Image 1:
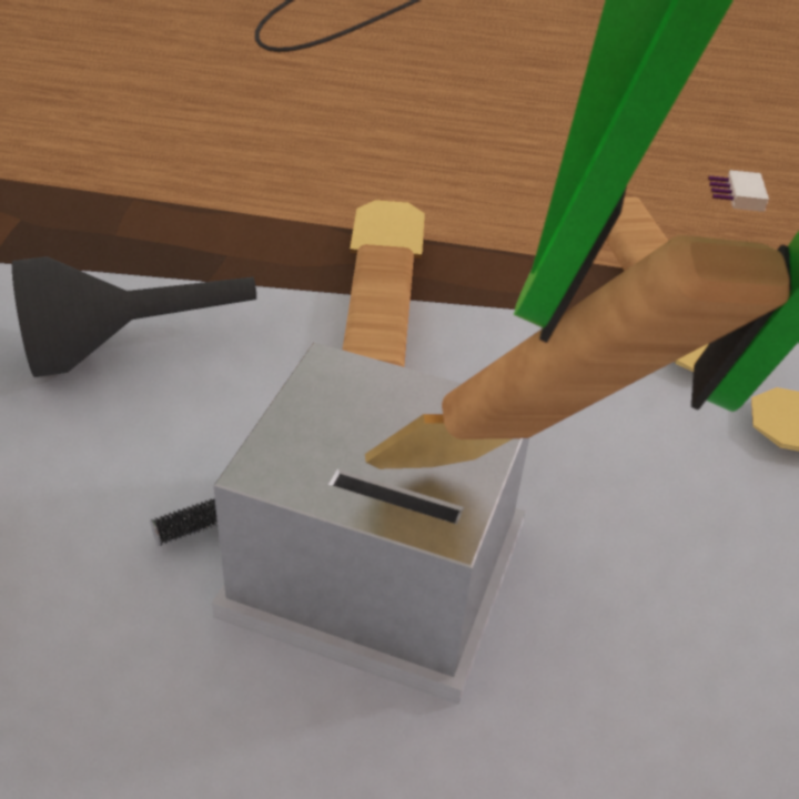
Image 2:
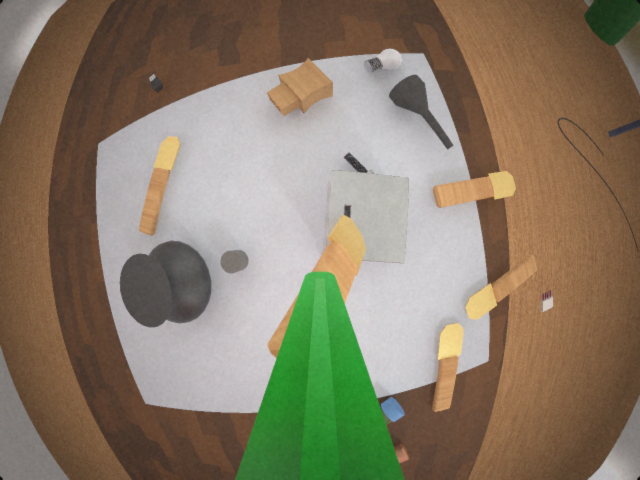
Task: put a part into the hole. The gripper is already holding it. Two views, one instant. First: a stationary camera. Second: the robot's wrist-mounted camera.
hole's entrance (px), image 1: (396, 495)
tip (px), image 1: (405, 466)
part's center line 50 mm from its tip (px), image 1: (523, 395)
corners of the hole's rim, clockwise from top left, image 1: (339, 471), (460, 508), (455, 521), (332, 483)
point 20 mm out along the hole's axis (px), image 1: (400, 431)
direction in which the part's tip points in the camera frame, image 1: [-0.42, 0.31, 0.85]
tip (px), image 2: (356, 227)
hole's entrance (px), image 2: (346, 227)
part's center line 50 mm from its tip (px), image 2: (335, 271)
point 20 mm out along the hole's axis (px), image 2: (349, 225)
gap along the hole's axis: 0.0032 m
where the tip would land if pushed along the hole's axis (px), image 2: (355, 227)
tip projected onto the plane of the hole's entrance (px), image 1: (404, 476)

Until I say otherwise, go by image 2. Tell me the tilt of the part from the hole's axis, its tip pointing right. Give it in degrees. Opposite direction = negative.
+17

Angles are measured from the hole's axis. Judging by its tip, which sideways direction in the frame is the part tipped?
Right

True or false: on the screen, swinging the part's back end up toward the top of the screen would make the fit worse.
False

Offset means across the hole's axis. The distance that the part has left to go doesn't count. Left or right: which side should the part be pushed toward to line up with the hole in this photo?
left

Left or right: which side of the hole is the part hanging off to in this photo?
right

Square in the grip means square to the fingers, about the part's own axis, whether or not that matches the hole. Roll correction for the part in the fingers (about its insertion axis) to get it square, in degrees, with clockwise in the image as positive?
32°

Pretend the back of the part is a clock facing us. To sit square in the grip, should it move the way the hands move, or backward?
It should move the way the hands move, 32°.

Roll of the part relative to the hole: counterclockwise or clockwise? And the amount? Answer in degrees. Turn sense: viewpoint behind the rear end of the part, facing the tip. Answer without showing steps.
counterclockwise, 35°

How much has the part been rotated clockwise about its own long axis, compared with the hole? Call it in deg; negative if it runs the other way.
-35
